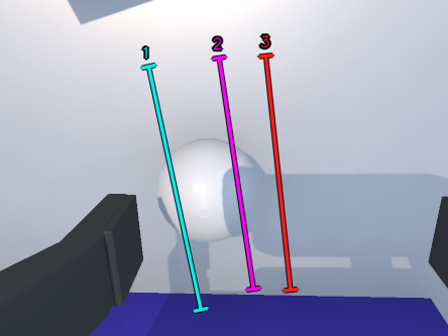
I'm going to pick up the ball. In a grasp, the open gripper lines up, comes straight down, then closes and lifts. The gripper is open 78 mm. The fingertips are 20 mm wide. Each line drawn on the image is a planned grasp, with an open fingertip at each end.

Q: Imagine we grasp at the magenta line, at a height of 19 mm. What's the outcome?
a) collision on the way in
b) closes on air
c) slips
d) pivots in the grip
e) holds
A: e
